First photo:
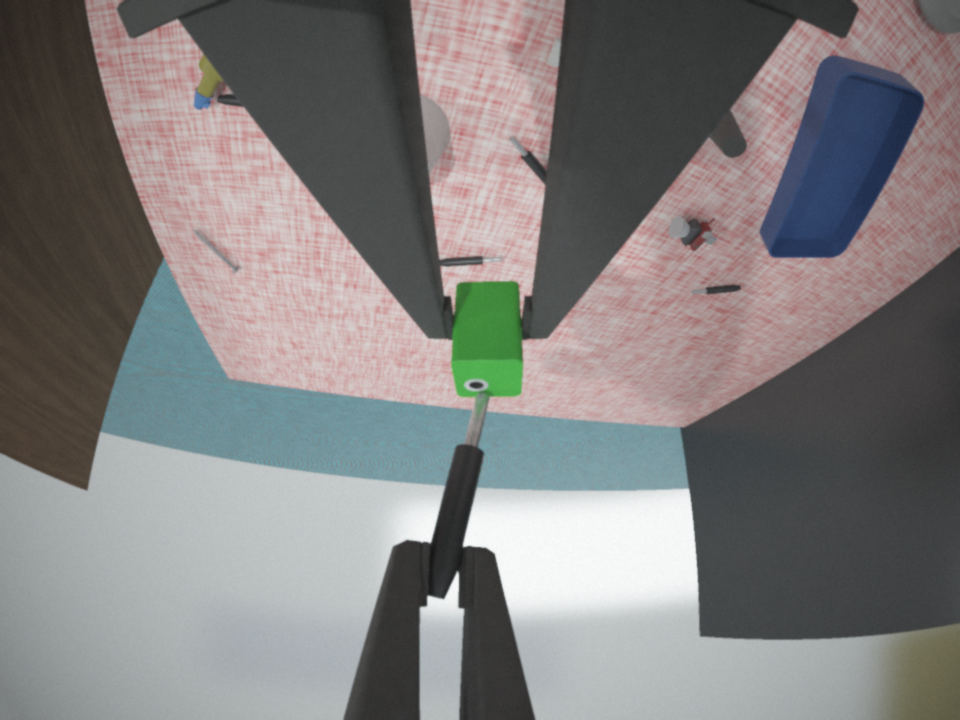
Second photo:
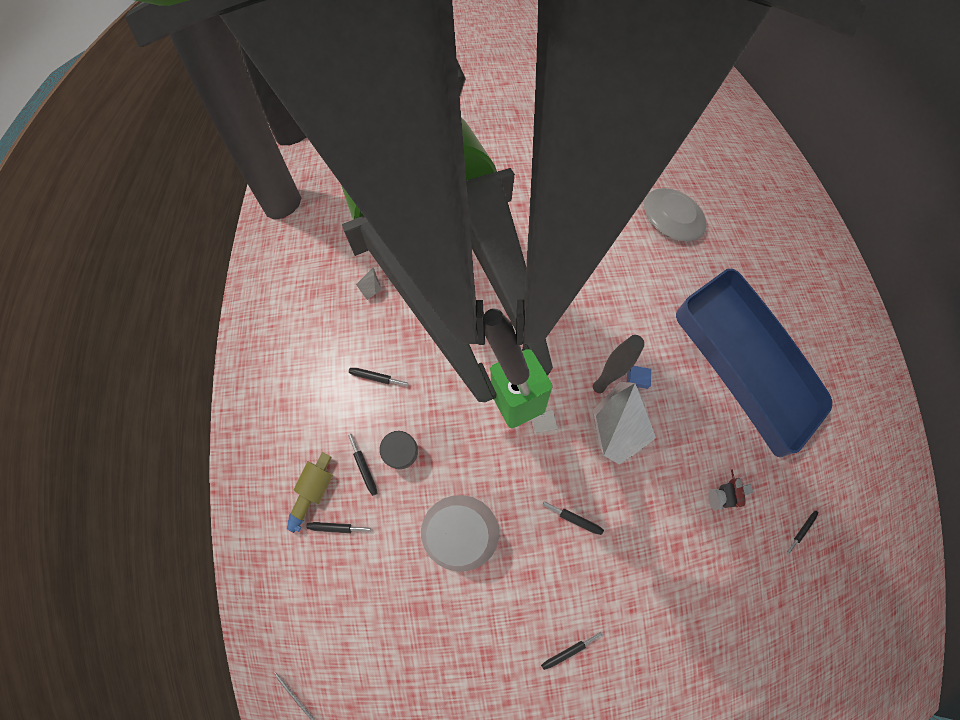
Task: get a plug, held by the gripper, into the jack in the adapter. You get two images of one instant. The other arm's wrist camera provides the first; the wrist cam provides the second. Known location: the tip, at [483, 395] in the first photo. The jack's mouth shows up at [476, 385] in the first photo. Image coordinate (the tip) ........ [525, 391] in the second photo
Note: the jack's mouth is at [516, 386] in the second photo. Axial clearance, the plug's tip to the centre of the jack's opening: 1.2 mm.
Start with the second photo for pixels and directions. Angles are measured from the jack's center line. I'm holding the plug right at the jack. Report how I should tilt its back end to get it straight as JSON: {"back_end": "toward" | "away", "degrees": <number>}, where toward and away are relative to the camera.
{"back_end": "away", "degrees": 3}
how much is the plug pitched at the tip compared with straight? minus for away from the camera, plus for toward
-3°
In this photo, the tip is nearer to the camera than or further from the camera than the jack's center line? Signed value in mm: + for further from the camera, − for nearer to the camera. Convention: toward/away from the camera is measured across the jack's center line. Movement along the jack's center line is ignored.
-2.3
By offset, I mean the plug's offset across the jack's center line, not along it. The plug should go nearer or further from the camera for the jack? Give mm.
Further, 2.3 mm.
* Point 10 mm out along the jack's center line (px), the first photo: [475, 417]
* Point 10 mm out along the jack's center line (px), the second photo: [517, 375]
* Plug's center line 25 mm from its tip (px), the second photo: [514, 365]
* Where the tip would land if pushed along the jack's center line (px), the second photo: [525, 392]
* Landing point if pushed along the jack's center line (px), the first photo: [483, 391]
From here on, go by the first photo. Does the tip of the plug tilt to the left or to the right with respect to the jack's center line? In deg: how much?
11° right
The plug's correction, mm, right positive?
-2.1 mm
